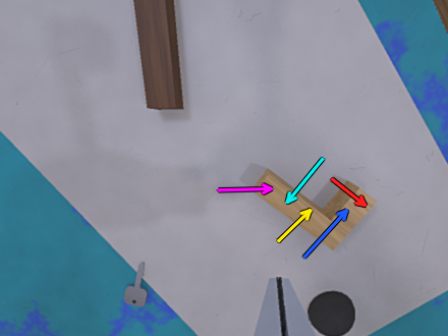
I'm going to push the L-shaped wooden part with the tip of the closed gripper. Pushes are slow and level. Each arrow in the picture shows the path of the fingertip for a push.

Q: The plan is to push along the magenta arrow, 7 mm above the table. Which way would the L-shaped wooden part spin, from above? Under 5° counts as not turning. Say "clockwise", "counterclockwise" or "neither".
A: clockwise

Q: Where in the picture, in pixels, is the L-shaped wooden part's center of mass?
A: [313, 207]

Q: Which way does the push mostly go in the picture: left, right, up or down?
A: right

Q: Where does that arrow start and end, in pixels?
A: From [218, 190] to [271, 188]
